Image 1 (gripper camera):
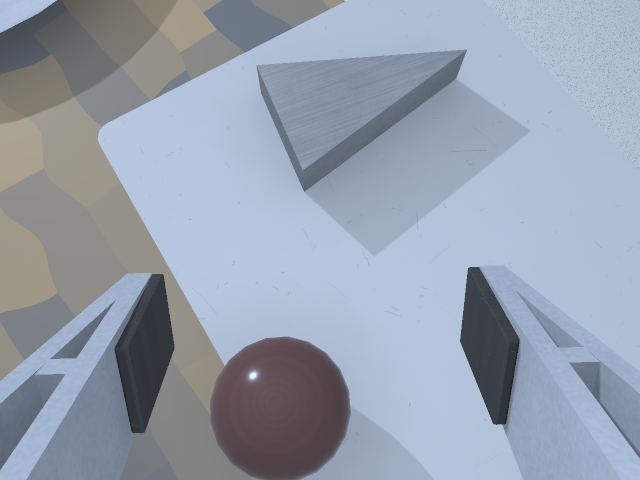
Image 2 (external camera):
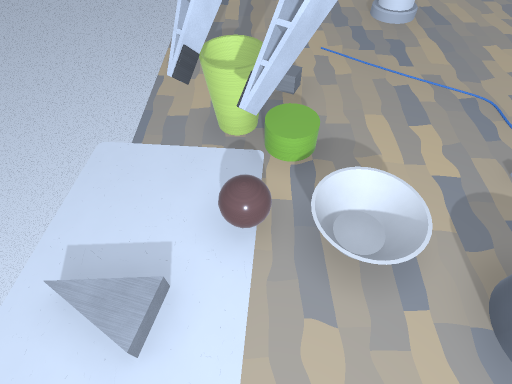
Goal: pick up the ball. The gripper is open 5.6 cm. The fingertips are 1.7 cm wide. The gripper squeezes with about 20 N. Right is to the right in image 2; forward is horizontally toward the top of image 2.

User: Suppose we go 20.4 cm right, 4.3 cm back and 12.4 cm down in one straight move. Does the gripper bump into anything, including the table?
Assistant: Yes
